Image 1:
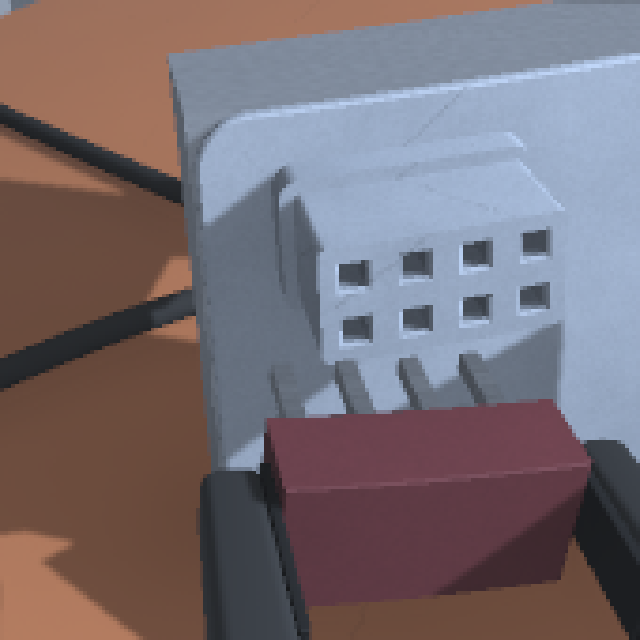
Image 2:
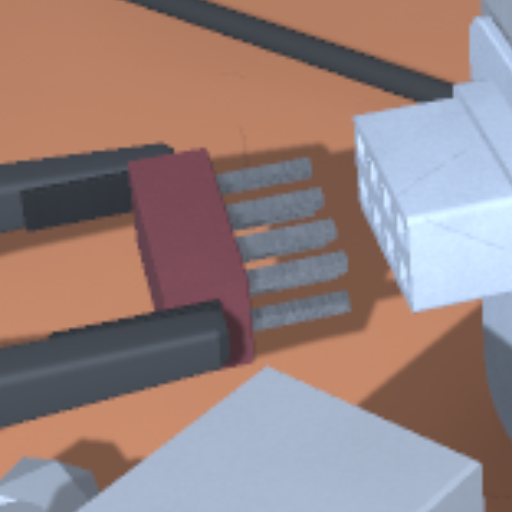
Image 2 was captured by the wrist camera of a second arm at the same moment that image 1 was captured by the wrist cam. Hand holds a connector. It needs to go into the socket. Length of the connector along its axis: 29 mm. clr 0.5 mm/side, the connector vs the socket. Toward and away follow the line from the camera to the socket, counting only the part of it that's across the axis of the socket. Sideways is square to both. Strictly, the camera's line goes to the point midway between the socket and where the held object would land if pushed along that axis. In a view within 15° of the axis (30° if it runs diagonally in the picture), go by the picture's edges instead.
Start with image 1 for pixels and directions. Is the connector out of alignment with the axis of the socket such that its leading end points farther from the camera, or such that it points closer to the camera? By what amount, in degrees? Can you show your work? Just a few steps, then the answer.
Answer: If it were straight, the connector would be seen about 37° from end-on
It's seen about 37° from end-on
Its rear end leans 37 - 37 = 0°
Answer: 0°

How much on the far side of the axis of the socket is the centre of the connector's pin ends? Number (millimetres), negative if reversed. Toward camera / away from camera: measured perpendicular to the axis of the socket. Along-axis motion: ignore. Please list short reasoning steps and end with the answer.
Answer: Image 1: leading end at [372, 393], socket at [446, 289]
Image 2: leading end at [328, 232], socket at [382, 211]
Let g be the gap along the axis, d the offset away from image 1's camera, and s the offset to the right in image 1
s ≈ -14.1 mm
In image 1 it looks 6.5 mm out along the axis: 0.56 g + 0.82 d + 0.07 s = 6.5
In image 2 it looks 9.0 mm out along the axis: 0.98 g + 0.04 d - 0.18 s = 9.0
Solving: g = 6.4 mm, d = 4.8 mm
Answer: 4.8

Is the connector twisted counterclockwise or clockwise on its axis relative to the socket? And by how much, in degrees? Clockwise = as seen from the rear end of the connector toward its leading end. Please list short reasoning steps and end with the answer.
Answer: Across its leading end, its midline runs from [267, 398] to [472, 386]
Matched to the socket, that would run from [267, 410] to [473, 375]
So it's rolled about 8° clockwise
Answer: 8° clockwise

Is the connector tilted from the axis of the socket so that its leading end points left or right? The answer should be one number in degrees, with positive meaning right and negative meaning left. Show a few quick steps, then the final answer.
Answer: Leading end at [372, 393]
20 mm back along its center line: [412, 491]
If it were straight, that would be at [412, 491]
The difference has a component of 0.0 px left
At about 9.12 px/mm, that's 0.0 / 9.12 = 0.0 mm
Its rear end leans asin(0.0 / 20) = 0° that way
Answer: 0
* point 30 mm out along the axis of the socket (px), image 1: [525, 422]
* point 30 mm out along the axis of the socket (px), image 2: [189, 249]
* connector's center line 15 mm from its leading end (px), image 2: [236, 250]
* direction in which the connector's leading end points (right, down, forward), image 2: [0.96, -0.16, 0.23]
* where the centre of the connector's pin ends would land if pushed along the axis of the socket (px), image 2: [367, 224]
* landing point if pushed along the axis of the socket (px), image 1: [361, 366]
